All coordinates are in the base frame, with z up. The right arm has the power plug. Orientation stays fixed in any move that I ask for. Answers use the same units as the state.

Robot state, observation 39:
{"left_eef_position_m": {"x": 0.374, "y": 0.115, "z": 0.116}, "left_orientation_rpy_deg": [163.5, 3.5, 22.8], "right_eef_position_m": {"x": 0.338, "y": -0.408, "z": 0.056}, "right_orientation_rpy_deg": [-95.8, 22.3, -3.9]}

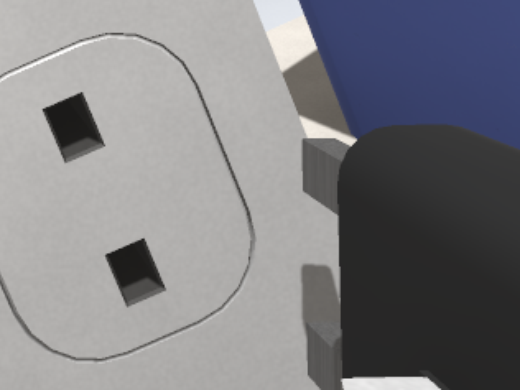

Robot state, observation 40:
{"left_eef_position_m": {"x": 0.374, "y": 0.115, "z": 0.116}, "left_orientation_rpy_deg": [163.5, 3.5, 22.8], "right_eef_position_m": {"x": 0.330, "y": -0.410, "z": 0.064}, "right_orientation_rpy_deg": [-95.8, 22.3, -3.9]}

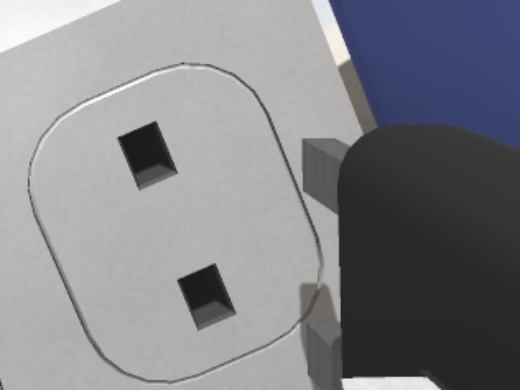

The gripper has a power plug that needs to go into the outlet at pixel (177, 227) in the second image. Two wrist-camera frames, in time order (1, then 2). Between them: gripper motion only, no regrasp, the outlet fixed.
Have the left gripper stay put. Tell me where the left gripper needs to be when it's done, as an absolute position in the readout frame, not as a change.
{"x": 0.374, "y": 0.115, "z": 0.116}
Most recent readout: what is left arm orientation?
[163.5, 3.5, 22.8]
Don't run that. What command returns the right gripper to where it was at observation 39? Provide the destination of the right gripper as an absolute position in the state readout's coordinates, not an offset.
{"x": 0.338, "y": -0.408, "z": 0.056}
